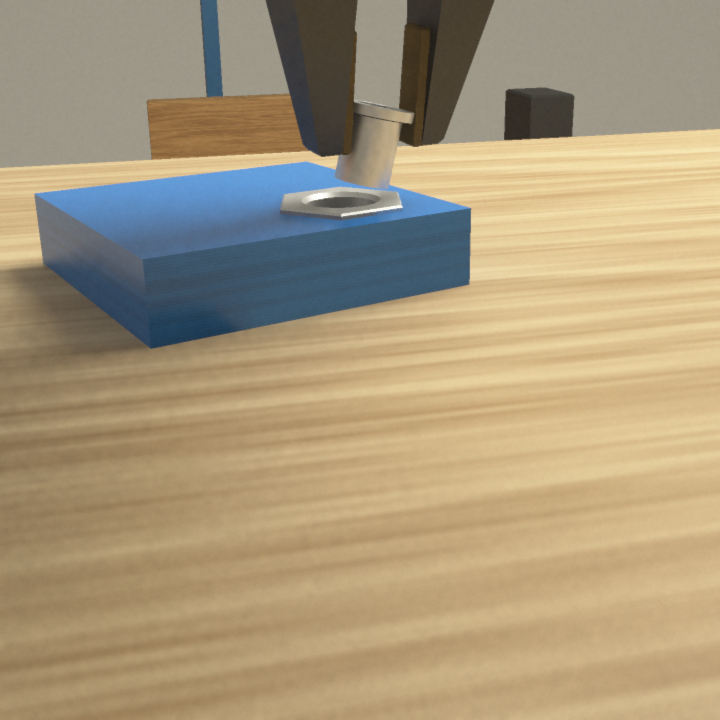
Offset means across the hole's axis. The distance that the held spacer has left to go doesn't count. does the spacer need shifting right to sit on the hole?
no
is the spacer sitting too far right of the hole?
yes
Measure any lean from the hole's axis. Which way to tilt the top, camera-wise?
Toward the camera.
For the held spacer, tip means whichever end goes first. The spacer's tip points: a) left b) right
a
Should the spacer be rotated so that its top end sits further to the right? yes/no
no
